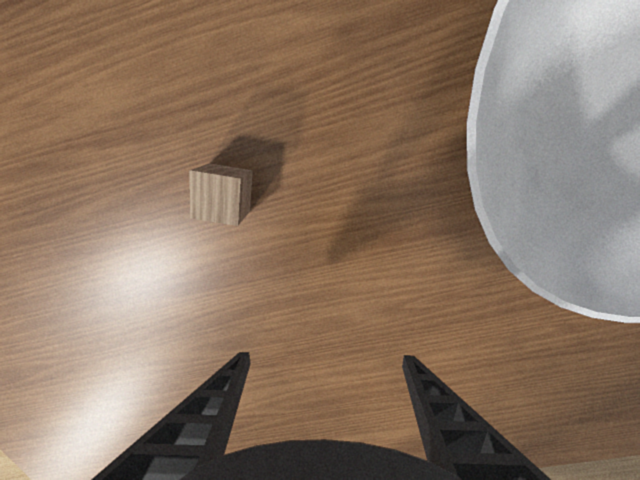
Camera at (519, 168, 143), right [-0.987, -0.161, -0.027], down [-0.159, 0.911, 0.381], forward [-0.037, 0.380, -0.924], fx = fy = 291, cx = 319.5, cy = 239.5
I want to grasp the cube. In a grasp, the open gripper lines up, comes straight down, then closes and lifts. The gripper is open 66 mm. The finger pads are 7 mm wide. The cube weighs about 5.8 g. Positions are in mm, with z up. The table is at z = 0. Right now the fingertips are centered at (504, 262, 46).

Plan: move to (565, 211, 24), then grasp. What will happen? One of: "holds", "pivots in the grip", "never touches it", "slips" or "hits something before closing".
never touches it

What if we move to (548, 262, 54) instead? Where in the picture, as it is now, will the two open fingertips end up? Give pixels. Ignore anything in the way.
(138, 356) and (300, 359)

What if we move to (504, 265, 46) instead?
(249, 362) and (401, 365)
